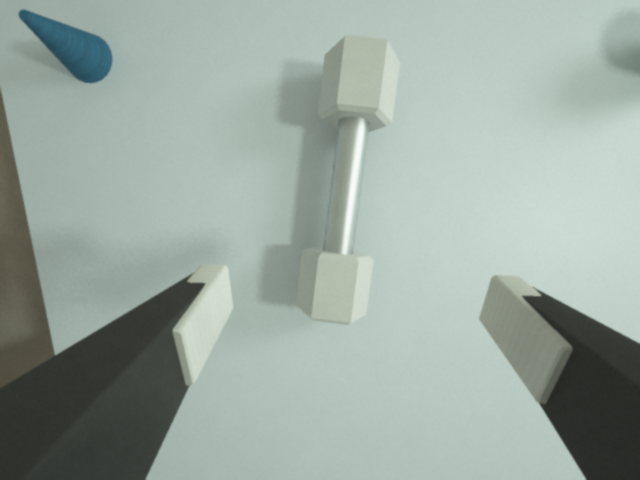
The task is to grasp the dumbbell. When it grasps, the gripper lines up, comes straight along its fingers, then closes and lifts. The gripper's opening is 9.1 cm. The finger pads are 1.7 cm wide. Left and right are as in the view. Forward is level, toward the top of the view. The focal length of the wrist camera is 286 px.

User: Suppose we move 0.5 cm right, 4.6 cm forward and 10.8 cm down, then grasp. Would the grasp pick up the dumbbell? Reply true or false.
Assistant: false
